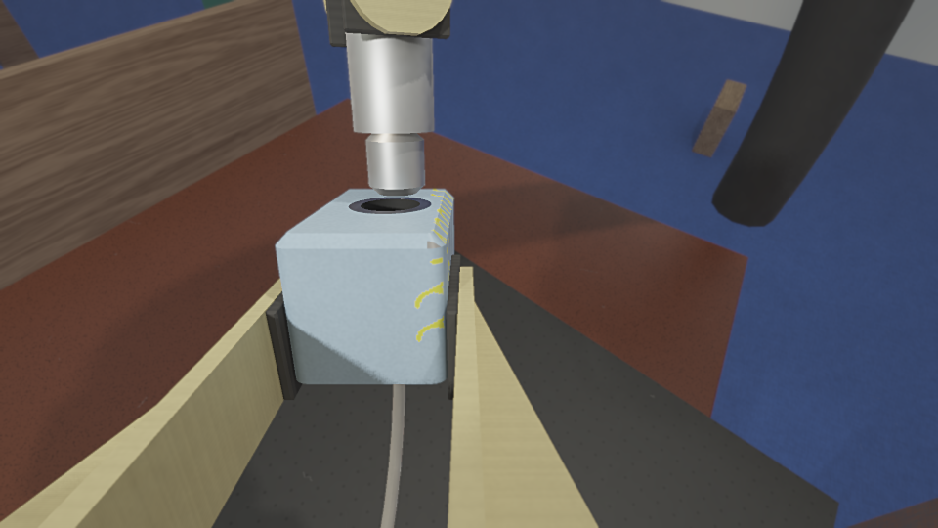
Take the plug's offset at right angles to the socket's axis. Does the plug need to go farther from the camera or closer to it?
Closer to the camera, by 4 mm.
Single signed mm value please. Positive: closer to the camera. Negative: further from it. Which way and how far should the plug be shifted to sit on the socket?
4
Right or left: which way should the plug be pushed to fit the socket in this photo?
It should be pushed to the left.
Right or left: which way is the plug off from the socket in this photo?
It's off to the right.
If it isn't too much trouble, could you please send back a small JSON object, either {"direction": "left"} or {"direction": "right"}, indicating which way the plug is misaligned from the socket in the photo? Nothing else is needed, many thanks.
{"direction": "right"}
